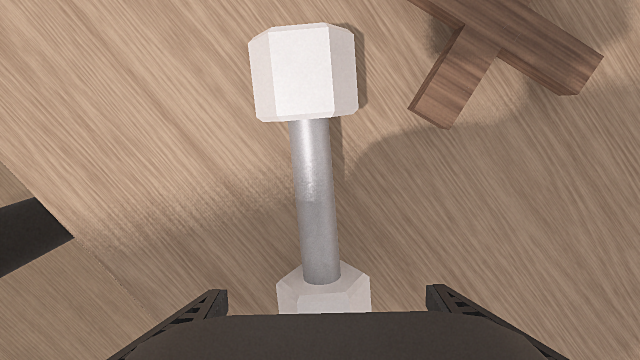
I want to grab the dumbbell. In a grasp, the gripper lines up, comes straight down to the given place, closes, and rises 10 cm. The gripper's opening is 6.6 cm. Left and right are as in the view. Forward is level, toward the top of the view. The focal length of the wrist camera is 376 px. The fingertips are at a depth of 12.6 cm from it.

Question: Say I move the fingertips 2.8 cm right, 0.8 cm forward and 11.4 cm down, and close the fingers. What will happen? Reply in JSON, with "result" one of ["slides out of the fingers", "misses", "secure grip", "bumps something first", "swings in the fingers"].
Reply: {"result": "bumps something first"}

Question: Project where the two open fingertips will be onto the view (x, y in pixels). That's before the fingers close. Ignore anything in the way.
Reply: [315, 196] and [420, 194]
